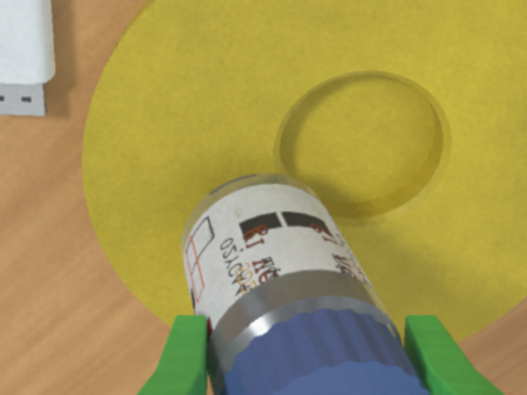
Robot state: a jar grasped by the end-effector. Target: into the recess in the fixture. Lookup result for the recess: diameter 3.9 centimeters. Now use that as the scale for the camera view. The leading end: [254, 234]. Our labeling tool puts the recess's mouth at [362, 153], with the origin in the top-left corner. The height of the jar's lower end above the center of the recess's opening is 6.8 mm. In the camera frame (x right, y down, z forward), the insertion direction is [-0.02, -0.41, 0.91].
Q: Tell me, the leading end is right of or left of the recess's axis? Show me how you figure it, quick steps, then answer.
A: Leading end at [254, 234], recess at [362, 153]
Gap along the axis ≈ 6.8 mm
Pushed straight in, it lands at [252, 217]
Its miss has a component of 120.3 px left
Scale that way ≈ 4.17 px/mm
Offset = 120.3 / 4.17 = 28.8 mm
Answer: Left
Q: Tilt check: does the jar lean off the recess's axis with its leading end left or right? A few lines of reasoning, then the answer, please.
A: Leading end at [254, 234]
30 mm back along its center line: [288, 320]
If it were straight, that would be at [260, 324]
The difference has a component of 27.9 px right
At about 5.06 px/mm, that's 27.9 / 5.06 = 5.5 mm
Its tail end leans asin(5.5 / 30) = 11° that way, so its leading end points left
Answer: Left
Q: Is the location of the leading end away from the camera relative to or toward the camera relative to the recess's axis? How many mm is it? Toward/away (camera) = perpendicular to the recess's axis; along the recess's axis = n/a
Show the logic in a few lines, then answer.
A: Leading end at [254, 234], recess at [362, 153]
Gap along the axis ≈ 6.8 mm
Pushed straight in, it lands at [252, 217]
Its miss has a component of 42.3 px away from the camera
Scale that way ≈ 3.55 px/mm
Offset = 42.3 / 3.55 = 11.9 mm
Answer: Away, 11.9 mm
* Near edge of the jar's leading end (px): [240, 179]
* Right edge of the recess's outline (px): [444, 136]
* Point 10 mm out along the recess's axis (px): [370, 174]
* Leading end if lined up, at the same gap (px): [367, 167]
